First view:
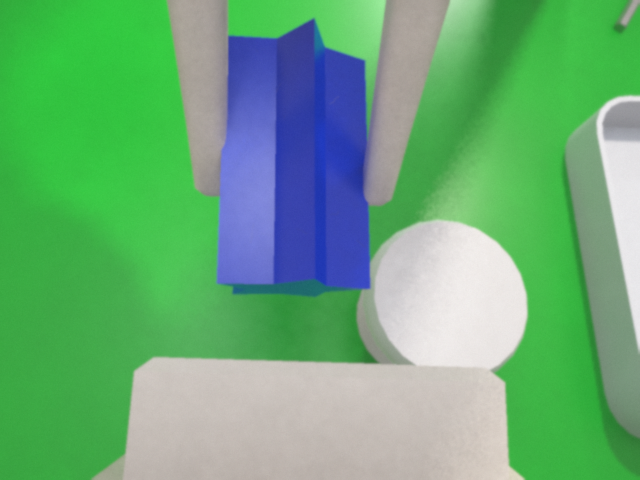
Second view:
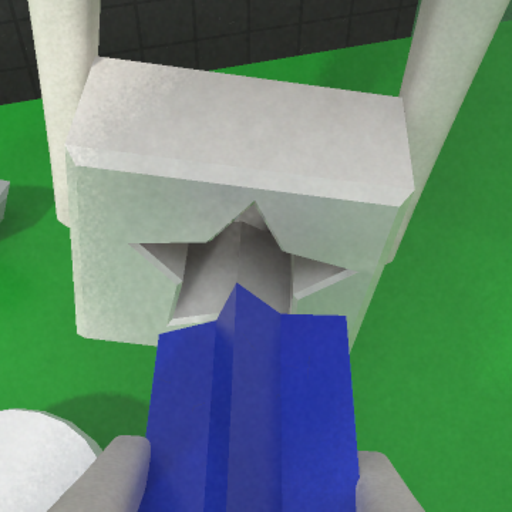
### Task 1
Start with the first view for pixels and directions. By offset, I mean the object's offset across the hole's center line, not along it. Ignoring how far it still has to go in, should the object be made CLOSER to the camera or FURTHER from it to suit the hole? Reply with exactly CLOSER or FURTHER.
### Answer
FURTHER
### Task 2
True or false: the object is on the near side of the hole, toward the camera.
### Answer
True
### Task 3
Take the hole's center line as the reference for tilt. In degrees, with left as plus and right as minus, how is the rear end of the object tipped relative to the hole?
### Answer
+2°
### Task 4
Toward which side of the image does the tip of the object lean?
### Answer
Right
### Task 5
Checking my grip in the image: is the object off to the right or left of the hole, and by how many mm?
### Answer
Left, 3.9 mm
